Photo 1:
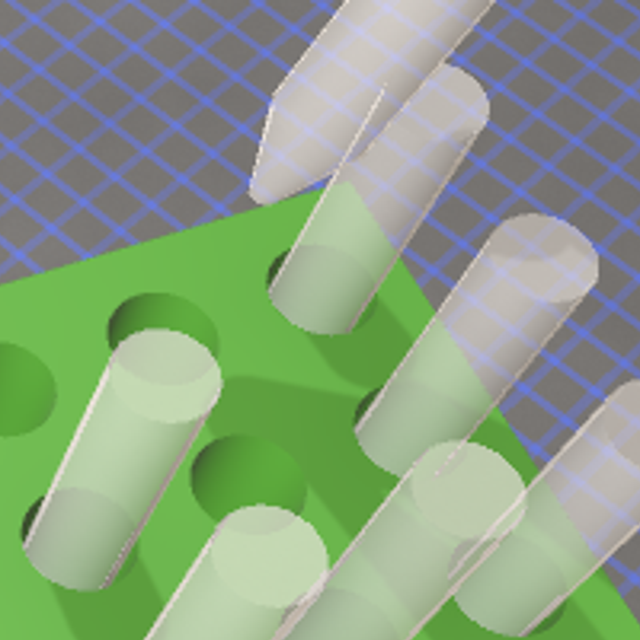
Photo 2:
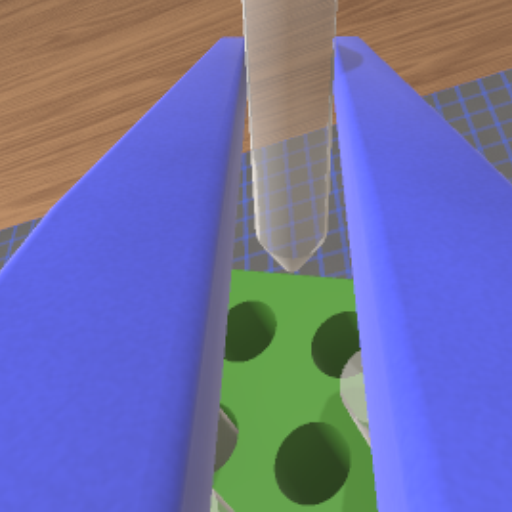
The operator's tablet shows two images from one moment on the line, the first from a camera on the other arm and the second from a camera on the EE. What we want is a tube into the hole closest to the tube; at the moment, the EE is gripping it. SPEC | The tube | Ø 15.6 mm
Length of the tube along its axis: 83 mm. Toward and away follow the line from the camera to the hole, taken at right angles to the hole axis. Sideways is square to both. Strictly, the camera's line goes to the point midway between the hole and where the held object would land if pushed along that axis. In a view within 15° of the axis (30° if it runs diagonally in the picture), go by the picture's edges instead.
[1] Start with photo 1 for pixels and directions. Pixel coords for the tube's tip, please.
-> (260, 196)
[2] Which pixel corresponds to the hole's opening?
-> (163, 338)
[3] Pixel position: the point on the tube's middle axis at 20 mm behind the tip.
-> (346, 90)
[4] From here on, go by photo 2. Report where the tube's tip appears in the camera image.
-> (291, 264)
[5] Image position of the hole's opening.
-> (345, 343)
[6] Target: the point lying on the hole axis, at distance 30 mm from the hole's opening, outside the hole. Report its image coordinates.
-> (307, 276)
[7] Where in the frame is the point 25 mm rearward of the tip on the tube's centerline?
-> (291, 195)
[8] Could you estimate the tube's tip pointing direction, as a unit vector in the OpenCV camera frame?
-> [0.03, 0.75, 0.66]
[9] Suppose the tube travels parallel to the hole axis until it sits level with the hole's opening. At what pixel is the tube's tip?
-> (345, 356)
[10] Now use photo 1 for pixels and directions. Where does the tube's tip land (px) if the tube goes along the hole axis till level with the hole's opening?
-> (178, 353)
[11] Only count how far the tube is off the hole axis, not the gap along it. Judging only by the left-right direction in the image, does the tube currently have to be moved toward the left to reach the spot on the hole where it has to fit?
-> Yes
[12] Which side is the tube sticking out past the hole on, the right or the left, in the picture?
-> right
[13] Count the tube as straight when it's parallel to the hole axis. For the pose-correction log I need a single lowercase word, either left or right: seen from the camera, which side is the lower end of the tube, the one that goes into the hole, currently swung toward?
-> left
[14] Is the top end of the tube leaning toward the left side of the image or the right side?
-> Right side
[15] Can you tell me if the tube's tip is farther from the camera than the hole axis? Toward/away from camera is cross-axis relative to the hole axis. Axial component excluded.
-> no
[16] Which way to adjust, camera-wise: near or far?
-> Far.
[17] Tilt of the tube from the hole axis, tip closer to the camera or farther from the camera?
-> closer
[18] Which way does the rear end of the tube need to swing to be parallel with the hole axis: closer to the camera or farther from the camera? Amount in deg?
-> 17.1° closer
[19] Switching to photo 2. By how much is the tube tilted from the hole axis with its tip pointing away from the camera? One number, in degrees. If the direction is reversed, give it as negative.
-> 11.9
